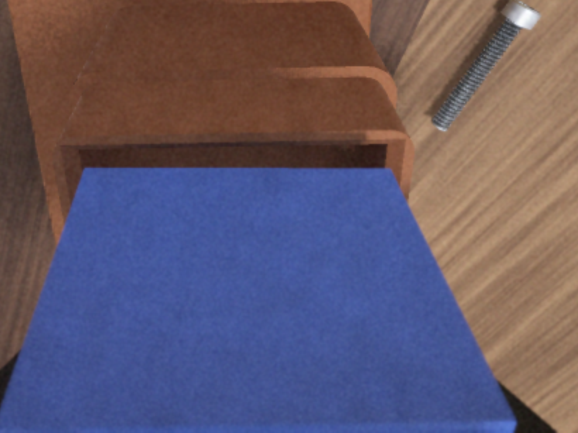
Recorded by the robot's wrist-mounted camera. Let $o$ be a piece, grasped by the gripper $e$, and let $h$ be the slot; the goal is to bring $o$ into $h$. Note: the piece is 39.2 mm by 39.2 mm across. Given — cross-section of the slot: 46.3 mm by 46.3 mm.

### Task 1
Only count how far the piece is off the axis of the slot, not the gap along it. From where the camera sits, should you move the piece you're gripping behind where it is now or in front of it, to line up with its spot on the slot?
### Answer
Behind
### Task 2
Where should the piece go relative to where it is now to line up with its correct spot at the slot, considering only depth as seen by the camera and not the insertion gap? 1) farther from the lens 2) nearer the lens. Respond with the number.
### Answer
1
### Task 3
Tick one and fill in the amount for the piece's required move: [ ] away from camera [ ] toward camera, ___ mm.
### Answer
Away from camera, 7.8 mm
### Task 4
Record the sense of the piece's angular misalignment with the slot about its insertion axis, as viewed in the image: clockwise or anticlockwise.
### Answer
clockwise
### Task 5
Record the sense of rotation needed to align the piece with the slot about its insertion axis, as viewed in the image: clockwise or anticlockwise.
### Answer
anticlockwise
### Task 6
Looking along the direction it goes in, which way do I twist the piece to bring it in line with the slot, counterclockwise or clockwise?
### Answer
Twist it 3° counterclockwise.
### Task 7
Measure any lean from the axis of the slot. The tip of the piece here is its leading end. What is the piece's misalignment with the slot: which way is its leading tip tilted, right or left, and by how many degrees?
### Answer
Left, 2 degrees
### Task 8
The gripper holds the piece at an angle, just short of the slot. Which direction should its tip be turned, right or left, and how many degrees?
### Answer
Right, 2 degrees
